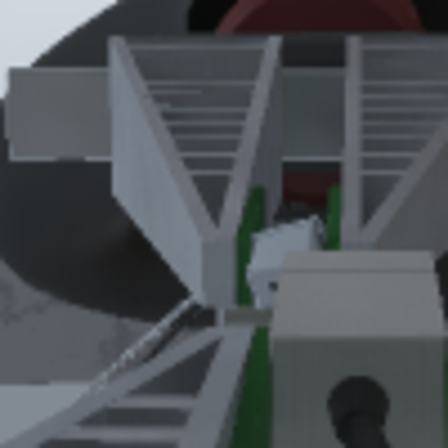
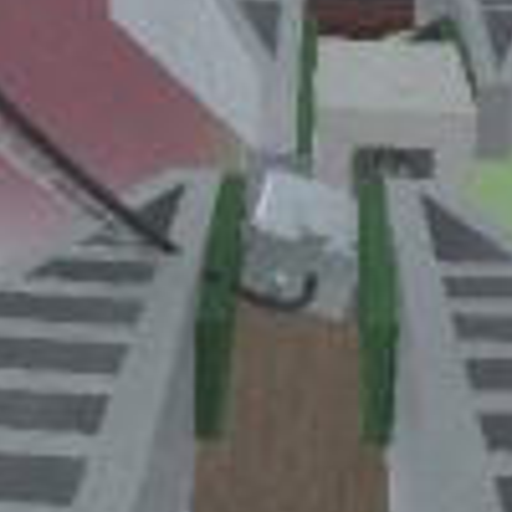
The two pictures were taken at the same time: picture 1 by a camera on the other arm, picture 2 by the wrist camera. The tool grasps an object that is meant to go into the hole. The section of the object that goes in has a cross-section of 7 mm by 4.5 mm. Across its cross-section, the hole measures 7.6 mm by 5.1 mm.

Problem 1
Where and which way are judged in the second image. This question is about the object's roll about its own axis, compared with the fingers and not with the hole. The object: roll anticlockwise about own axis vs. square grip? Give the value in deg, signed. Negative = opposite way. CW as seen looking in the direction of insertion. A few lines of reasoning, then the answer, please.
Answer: Across its tip, its midline runs from (262, 190) to (341, 215)
Square in the fingers, that would run from (260, 201) to (343, 204)
So it's rolled about 16° clockwise
Answer: -16
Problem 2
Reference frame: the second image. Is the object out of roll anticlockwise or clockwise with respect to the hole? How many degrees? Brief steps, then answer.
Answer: Across its tip, its midline runs from (262, 190) to (341, 215)
Matched to the hole, that would run from (260, 201) to (343, 204)
So it's rolled about 16° clockwise
Answer: Clockwise, 16 deg
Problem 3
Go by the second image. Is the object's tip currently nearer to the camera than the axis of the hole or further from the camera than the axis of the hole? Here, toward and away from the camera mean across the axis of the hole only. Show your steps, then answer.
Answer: Tip at (302, 202), hole at (393, 174)
Gap along the axis ≈ 12.4 mm
Pushed straight in, it lands at (303, 161)
Its miss has a component of 16.0 px nearer to the camera
Scale that way ≈ 10.52 px/mm
Offset = 16.0 / 10.52 = 1.5 mm
Answer: Nearer
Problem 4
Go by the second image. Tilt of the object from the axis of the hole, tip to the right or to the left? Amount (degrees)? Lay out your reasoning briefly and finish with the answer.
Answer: Tip at (302, 202)
10 mm back along its center line: (300, 241)
If it were straight, that would be at (300, 241)
The difference has a component of 0.0 px to the left
At about 12.68 px/mm, that's 0.0 / 12.68 = 0.0 mm
Its back end leans asin(0.0 / 10) = 0° that way
Answer: 0 deg
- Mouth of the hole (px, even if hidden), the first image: (358, 309)
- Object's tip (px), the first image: (282, 284)
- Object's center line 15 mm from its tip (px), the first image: (288, 250)
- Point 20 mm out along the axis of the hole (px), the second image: (401, 245)
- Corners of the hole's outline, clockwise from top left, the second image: (352, 145), (436, 148), (433, 202), (349, 199)
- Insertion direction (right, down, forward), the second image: [-0.02, -0.14, 0.99]
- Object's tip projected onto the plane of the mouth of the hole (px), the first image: (277, 316)
